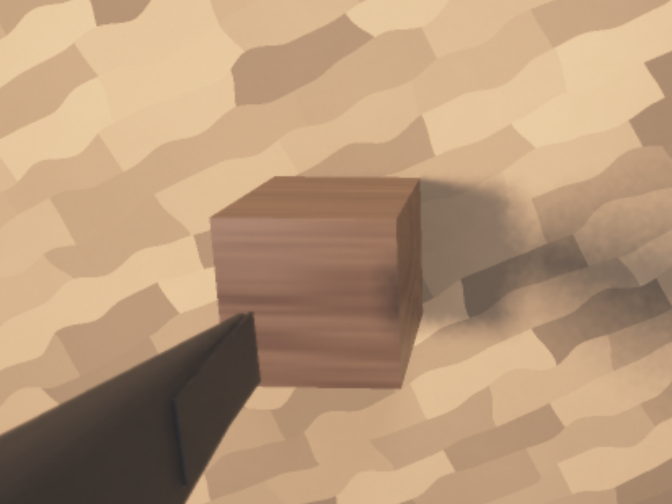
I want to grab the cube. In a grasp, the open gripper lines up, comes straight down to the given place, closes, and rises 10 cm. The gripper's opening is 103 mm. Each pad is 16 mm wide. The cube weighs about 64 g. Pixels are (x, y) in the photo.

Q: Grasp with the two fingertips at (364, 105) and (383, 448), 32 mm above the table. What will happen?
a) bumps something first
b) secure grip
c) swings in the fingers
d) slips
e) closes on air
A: b
